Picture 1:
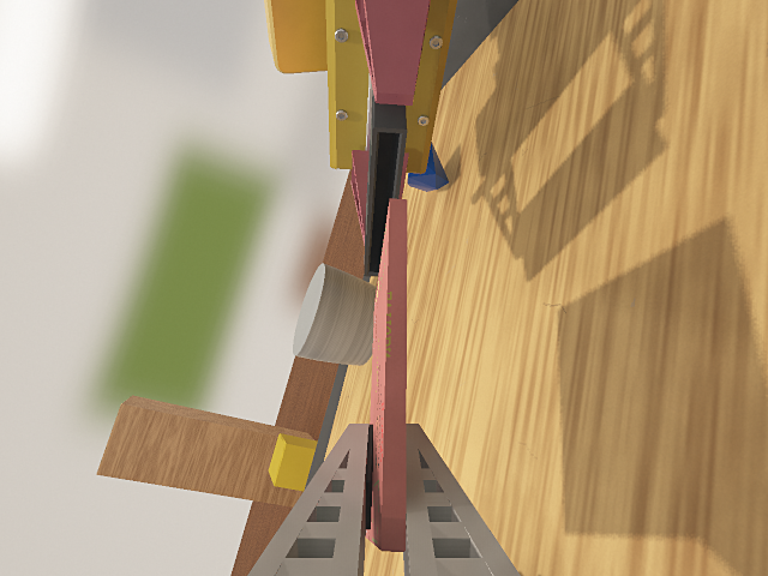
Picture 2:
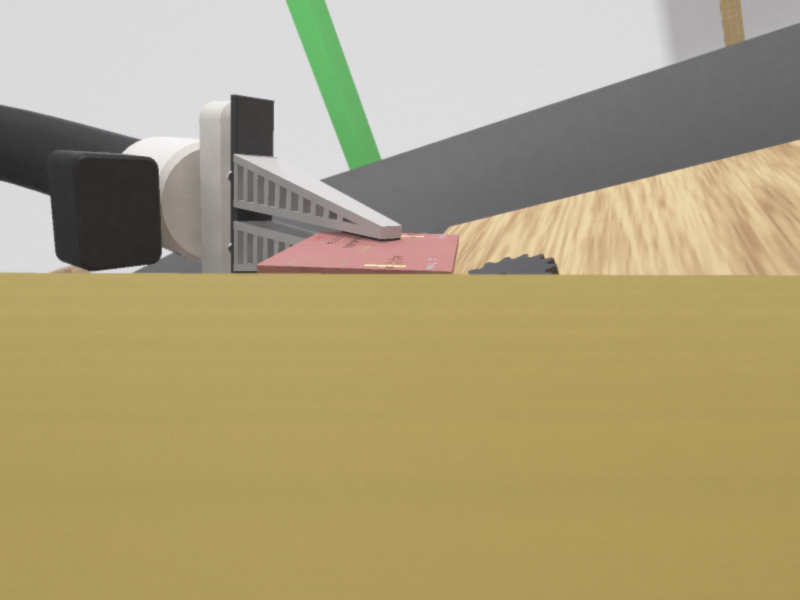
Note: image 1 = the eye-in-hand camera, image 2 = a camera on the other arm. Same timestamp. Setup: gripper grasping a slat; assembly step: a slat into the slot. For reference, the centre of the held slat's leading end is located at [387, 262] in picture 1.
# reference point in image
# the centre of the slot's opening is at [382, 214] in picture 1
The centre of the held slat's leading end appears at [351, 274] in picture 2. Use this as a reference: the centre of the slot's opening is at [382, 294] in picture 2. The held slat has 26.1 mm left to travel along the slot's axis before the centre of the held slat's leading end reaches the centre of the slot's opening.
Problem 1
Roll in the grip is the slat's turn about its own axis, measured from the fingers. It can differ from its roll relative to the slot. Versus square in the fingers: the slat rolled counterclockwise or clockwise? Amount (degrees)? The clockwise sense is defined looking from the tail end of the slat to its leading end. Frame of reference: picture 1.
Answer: 4 degrees clockwise
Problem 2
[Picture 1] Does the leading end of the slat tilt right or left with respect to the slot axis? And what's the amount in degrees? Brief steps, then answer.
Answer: Leading end at [387, 262]
50 mm back along its center line: [382, 463]
If it were straight, that would be at [389, 451]
The difference has a component of 6.9 px left
At about 4.81 px/mm, that's 6.9 / 4.81 = 1.4 mm
Its tail end leans asin(1.4 / 50) = 2° that way, so its leading end points right
Answer: 2 degrees right
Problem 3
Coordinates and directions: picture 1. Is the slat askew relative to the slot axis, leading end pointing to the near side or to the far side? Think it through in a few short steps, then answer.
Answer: If it were straight, the slat would be seen about 49° from end-on
It's seen about 61° from end-on
Its tail end leans 61 - 49 = 12° to the far side, so its leading end points to the near side
Answer: Near side
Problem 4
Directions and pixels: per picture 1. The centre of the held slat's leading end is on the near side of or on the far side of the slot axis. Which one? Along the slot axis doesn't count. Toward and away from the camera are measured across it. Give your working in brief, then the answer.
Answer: Picture 1: leading end at [387, 262], slot at [382, 214]
Picture 2: leading end at [351, 274], slot at [382, 294]
Let g be the gap along the axis, d the offset away from picture 1's camera, and s the offset to the right in picture 1
s ≈ 1.5 mm
In picture 1 it looks 12.4 mm out along the axis: 0.68 g + 0.73 d - 0.01 s = 12.4
In picture 2 it looks -7.6 mm across the axis (right is positive): 0.97 d - 0.23 s = -7.6
Solving: g = 26.3 mm, d = -7.5 mm
Answer: Near side
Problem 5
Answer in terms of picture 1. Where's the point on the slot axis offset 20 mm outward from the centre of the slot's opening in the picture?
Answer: [382, 263]
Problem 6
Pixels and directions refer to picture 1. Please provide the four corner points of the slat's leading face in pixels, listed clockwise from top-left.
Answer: [389, 197], [407, 199], [386, 304], [374, 304]
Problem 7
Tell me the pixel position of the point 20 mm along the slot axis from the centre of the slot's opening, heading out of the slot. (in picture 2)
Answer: [379, 275]
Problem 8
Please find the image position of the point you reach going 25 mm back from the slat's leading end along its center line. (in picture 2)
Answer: [369, 257]
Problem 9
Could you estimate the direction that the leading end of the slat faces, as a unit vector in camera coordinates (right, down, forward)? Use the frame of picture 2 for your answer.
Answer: [-0.14, 0.27, -0.95]
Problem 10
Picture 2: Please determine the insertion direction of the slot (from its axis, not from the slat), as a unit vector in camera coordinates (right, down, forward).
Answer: [0.07, 0.26, -0.96]
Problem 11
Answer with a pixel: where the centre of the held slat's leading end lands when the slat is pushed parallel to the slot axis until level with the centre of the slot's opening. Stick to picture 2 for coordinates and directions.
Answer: [350, 299]
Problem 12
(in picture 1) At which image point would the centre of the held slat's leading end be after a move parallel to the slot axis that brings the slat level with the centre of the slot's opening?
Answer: [387, 196]
